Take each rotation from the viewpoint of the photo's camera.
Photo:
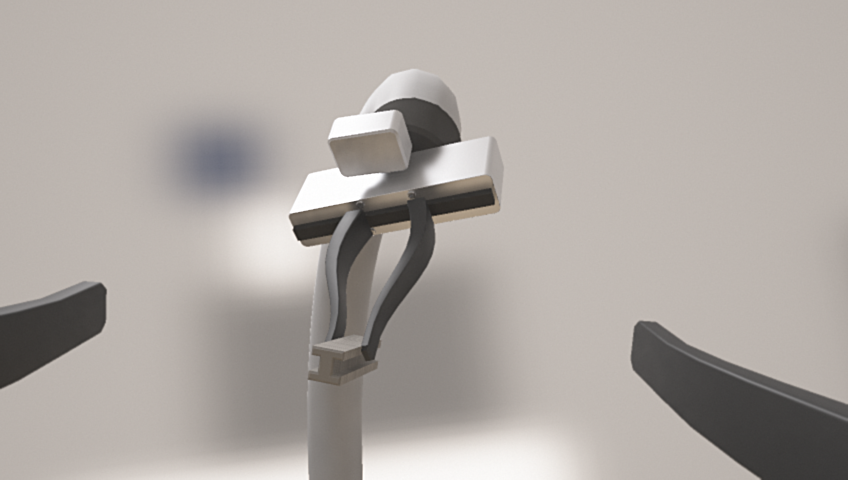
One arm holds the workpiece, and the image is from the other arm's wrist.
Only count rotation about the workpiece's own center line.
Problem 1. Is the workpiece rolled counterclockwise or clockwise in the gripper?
Clockwise
